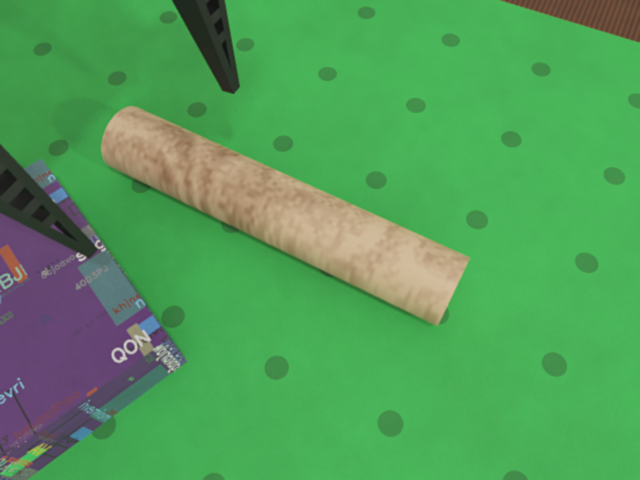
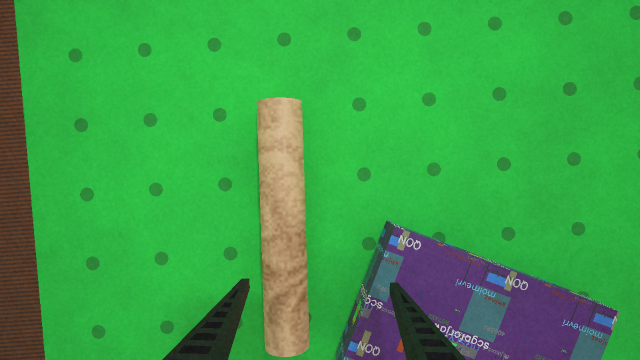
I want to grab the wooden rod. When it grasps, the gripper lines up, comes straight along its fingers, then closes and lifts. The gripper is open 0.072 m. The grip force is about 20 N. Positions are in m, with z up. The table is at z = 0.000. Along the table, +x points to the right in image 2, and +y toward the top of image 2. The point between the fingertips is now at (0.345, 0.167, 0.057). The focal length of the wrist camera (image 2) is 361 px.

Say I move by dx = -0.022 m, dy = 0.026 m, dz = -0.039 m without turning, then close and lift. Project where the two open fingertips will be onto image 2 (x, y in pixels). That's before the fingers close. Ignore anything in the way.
(226, 223) and (342, 226)

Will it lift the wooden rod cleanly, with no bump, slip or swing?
Yes

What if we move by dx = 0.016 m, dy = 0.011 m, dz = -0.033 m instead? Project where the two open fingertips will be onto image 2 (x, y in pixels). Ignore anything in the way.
(287, 249) and (406, 252)

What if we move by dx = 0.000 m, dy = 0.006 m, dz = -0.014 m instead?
(254, 264) and (384, 267)
